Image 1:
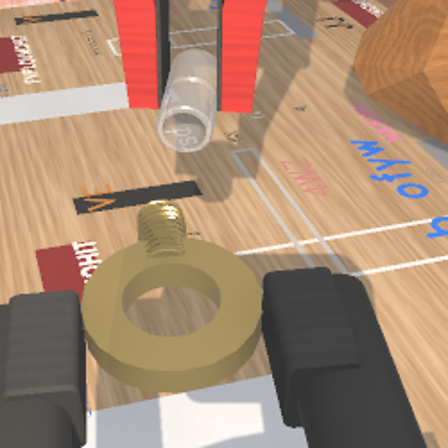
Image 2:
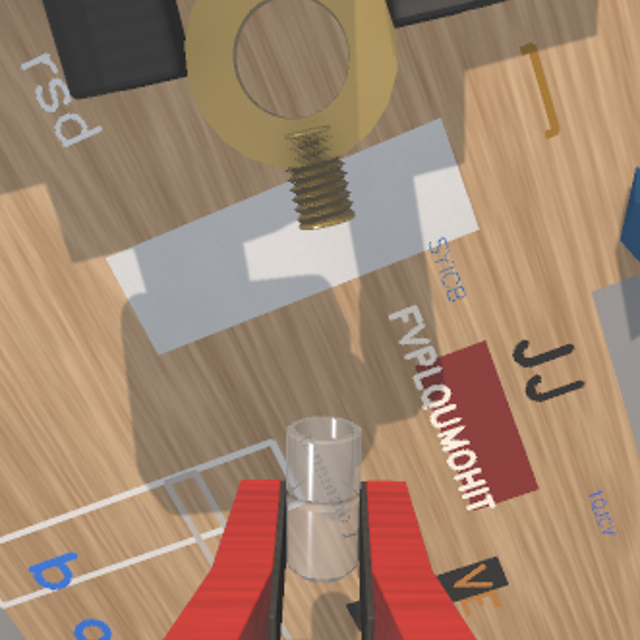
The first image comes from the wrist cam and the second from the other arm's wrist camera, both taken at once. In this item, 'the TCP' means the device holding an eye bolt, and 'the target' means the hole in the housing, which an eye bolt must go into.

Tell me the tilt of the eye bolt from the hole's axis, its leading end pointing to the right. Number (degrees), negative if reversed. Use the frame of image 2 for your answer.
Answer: +13.0

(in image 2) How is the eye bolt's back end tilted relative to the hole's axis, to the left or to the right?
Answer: Left

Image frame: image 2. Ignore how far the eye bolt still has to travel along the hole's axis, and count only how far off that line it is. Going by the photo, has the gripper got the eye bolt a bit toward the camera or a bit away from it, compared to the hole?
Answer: A bit toward the camera, 4.5 mm.

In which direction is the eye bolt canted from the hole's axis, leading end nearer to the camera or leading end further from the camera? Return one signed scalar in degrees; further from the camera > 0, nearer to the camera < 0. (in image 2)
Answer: +0.5
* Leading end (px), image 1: (160, 216)
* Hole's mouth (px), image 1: (184, 131)
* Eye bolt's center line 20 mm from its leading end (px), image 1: (171, 306)
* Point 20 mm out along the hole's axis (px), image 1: (170, 196)
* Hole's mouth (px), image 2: (324, 428)
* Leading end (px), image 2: (327, 223)
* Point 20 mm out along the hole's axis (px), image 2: (325, 295)
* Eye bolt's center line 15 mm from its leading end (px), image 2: (302, 106)
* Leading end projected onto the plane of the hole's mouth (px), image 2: (324, 439)
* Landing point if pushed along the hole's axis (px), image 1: (183, 111)

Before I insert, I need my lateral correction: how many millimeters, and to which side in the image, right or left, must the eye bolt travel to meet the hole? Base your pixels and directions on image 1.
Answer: 1.0 mm, right

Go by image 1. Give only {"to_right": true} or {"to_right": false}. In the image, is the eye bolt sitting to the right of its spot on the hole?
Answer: {"to_right": false}
